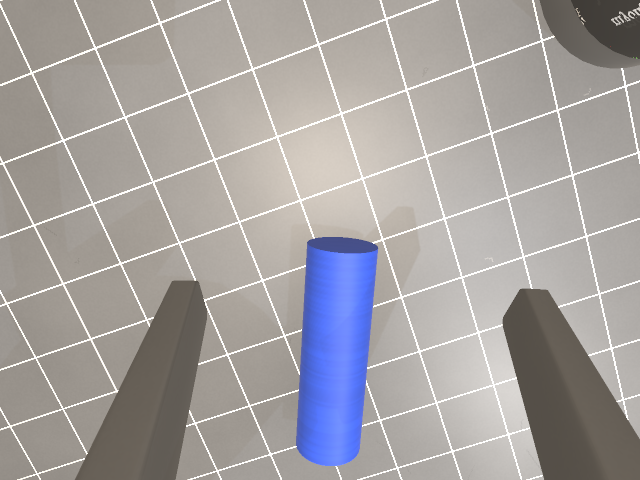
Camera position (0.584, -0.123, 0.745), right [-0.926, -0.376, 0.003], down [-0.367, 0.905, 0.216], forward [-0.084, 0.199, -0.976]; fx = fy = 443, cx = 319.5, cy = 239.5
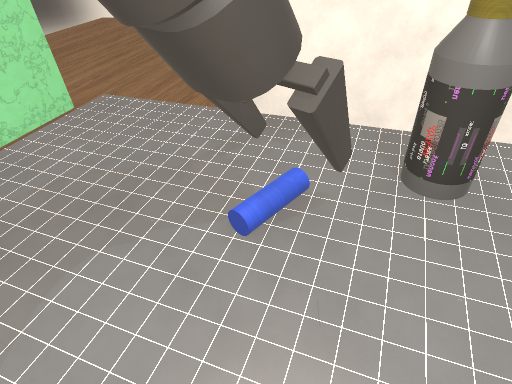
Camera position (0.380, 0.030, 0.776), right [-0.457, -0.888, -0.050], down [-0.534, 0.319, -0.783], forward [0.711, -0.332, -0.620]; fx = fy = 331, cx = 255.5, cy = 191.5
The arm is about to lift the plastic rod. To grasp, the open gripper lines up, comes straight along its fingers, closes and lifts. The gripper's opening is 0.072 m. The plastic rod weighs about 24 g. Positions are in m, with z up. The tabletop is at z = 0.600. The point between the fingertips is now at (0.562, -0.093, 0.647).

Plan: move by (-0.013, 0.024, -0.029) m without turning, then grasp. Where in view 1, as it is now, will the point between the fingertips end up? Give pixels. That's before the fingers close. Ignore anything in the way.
(357, 350)

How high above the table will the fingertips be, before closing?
0.017 m

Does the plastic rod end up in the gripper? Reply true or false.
true
